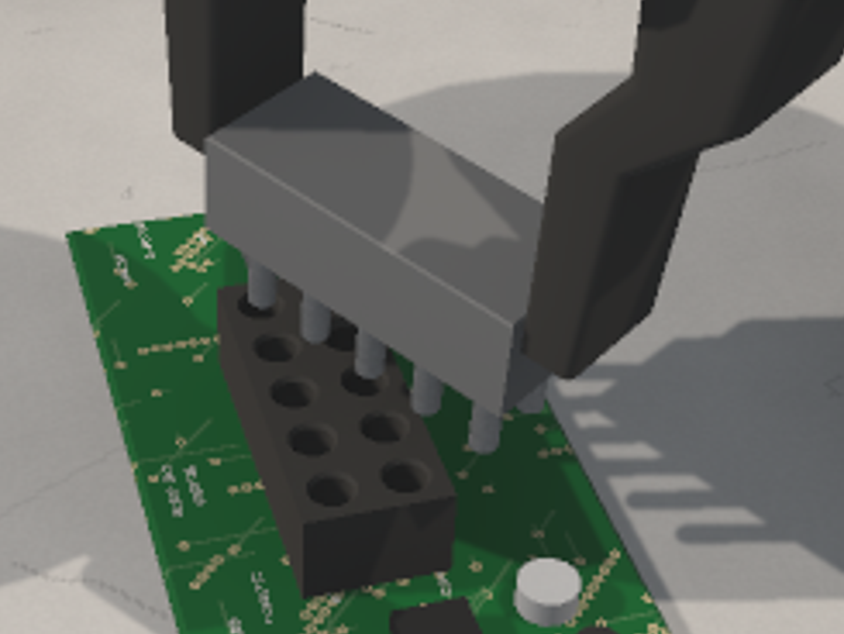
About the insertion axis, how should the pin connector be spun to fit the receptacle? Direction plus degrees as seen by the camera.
CW 33°

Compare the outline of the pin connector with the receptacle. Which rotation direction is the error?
Counterclockwise

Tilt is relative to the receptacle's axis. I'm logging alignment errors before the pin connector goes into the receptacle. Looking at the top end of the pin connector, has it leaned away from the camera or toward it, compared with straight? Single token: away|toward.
toward

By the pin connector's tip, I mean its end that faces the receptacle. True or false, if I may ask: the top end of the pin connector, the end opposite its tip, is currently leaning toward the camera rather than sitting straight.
True

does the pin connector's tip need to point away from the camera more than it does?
no

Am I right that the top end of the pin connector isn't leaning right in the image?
No

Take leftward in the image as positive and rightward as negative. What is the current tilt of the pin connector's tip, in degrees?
2°

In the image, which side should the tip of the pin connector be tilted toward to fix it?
Right

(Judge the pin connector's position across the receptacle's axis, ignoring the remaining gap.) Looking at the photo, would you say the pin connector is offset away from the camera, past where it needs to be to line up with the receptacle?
Yes

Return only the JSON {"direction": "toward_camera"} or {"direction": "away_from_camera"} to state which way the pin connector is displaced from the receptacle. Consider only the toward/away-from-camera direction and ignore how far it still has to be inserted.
{"direction": "away_from_camera"}

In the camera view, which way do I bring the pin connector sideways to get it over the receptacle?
To the left
